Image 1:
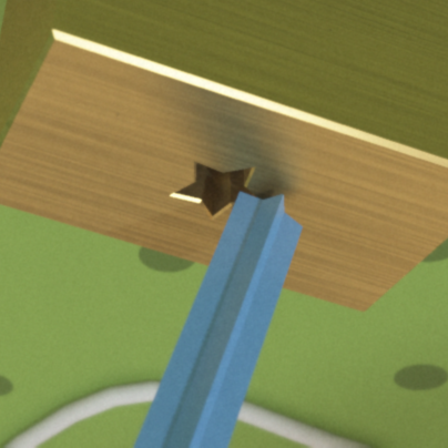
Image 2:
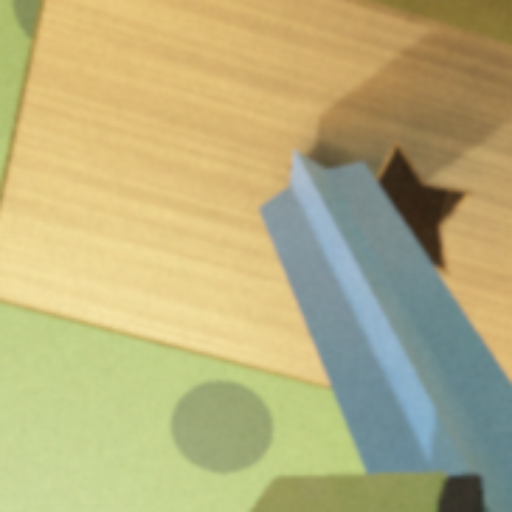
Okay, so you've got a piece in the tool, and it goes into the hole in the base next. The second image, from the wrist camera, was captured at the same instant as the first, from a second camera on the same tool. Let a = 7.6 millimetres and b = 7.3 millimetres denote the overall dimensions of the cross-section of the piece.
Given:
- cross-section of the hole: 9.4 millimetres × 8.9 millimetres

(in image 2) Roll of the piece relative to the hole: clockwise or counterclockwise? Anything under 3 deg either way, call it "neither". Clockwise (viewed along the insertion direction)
Counterclockwise
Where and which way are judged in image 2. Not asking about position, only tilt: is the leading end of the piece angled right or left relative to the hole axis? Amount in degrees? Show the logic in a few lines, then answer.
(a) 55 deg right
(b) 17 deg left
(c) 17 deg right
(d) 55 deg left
Leading end at (317, 197)
30 mm back along its center line: (422, 395)
If it were straight, that would be at (224, 343)
The difference has a component of 188.7 px right
At about 21.21 px/mm, that's 188.7 / 21.21 = 8.9 mm
Its tail end leans asin(8.9 / 30) = 17° that way, so its leading end points left
=> b
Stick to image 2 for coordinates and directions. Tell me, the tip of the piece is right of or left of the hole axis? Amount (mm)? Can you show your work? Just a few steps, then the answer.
Leading end at (317, 197), hole at (400, 216)
Gap along the axis ≈ 1.1 mm
Pushed straight in, it lands at (319, 194)
Its miss has a component of 79.4 px left
Scale that way ≈ 14.63 px/mm
Offset = 79.4 / 14.63 = 5.4 mm
=> 5.4 mm left
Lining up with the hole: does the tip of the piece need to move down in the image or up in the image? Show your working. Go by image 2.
Leading end at (317, 197), hole at (400, 216)
Gap along the axis ≈ 1.1 mm
Pushed straight in, it lands at (319, 194)
Its miss has a component of 24.0 px up in the image
Scale that way ≈ 14.05 px/mm
Offset = 24.0 / 14.05 = 1.7 mm
=> Down
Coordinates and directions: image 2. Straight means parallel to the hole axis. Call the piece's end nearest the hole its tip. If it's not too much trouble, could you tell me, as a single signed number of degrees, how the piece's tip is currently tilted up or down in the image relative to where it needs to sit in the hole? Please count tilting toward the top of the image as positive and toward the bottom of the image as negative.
+7°
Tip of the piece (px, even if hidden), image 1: (267, 212)
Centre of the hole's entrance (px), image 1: (218, 190)
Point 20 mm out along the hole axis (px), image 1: (219, 352)
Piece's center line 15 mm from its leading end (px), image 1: (229, 311)
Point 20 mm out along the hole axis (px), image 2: (369, 303)
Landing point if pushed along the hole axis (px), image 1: (266, 204)
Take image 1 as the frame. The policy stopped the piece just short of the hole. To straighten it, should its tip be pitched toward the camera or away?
Its tip should be pitched toward the camera.
